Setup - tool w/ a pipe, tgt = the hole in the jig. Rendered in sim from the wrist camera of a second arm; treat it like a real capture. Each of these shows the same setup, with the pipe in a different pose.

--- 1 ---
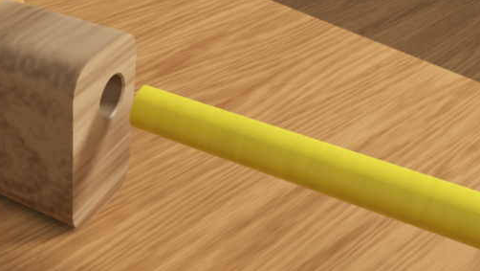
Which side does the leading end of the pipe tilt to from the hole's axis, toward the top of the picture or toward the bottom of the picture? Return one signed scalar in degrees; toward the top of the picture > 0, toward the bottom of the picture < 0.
0

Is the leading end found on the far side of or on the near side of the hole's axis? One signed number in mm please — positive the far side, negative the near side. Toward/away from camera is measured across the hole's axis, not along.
0

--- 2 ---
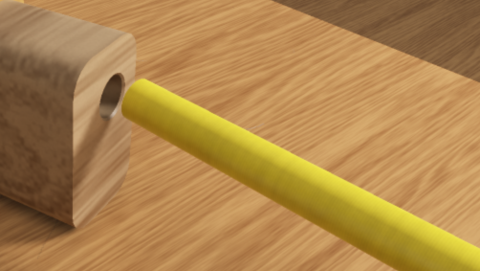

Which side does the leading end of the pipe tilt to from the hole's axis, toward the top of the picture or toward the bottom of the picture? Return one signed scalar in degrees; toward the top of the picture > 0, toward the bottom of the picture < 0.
8

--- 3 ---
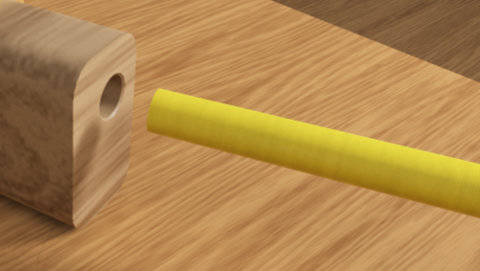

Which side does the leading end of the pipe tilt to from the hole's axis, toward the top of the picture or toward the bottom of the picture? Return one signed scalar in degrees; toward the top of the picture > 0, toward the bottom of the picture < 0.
-4

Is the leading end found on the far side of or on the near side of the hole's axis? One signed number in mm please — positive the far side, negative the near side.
-3
